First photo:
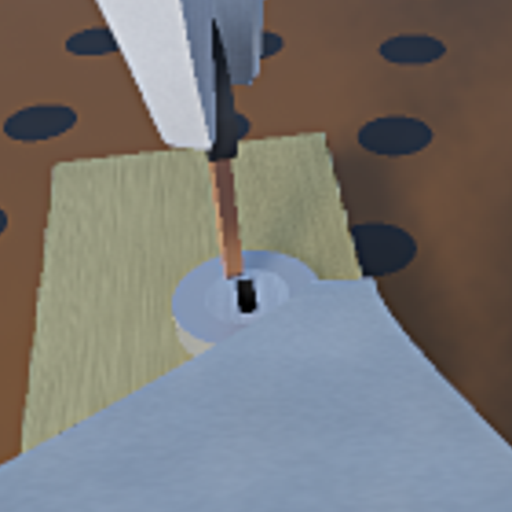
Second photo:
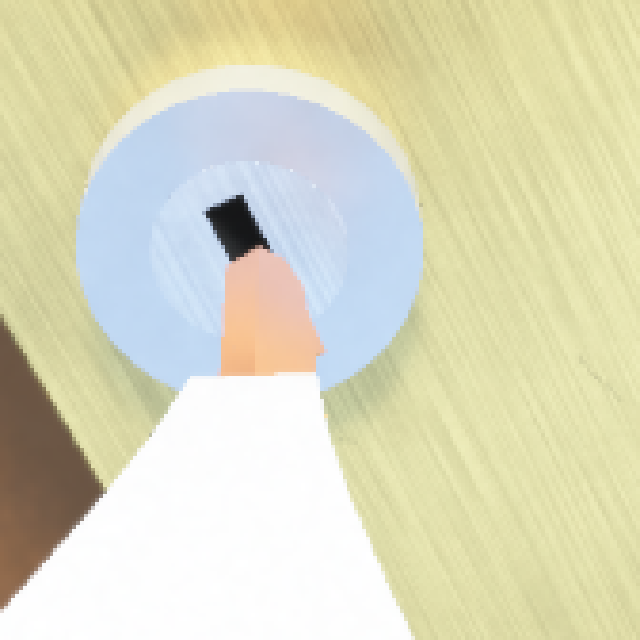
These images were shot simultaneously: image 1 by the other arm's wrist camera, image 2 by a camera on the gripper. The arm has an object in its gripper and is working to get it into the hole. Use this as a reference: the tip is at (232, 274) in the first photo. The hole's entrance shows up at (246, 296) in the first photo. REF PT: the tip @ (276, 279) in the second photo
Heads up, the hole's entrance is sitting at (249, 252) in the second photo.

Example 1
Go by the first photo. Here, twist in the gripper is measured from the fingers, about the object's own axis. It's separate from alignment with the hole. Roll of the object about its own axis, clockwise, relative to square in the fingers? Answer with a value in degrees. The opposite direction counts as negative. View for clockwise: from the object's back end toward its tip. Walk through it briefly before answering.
Across its tip, its midline runs from (224, 275) to (240, 272)
Square in the fingers, that would run from (224, 273) to (240, 275)
So it's rolled about 30° anticlockwise
Final answer: -30
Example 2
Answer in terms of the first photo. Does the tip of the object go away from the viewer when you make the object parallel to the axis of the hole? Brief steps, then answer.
If it were straight, the object would be seen about 52° from end-on
It's seen about 55° from end-on
Its back end leans 55 - 52 = 3° away from the viewer, so its tip points toward the viewer
Final answer: Yes
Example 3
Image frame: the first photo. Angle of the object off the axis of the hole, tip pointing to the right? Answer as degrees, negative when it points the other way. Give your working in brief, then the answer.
Tip at (232, 274)
20 mm back along its center line: (220, 170)
If it were straight, that would be at (218, 174)
The difference has a component of 2.4 px to the right
At about 6.37 px/mm, that's 2.4 / 6.37 = 0.4 mm
Its back end leans asin(0.4 / 20) = 1° that way, so its tip points to the left
Final answer: -1
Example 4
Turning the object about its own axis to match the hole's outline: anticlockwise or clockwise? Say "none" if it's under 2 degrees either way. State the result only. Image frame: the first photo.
Clockwise
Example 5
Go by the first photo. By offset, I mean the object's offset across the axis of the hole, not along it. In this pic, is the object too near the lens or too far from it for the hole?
Too far
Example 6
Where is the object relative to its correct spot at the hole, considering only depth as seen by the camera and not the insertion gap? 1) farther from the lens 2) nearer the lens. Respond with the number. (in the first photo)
1
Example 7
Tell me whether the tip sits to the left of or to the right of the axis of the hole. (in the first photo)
Left
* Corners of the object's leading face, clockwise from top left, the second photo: (250, 275), (283, 257), (302, 283), (270, 302)
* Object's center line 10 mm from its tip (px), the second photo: (275, 354)
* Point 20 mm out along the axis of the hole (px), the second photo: (241, 388)
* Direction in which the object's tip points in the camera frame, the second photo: [0.01, -0.47, 0.88]
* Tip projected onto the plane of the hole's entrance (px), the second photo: (277, 253)
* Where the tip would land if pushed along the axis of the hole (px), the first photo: (235, 294)
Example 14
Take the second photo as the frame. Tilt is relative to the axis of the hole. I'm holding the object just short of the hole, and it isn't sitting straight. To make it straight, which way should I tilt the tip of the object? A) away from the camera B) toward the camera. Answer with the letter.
A
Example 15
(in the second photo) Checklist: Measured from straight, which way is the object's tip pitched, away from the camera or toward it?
The tip is pitched 3° toward the camera.
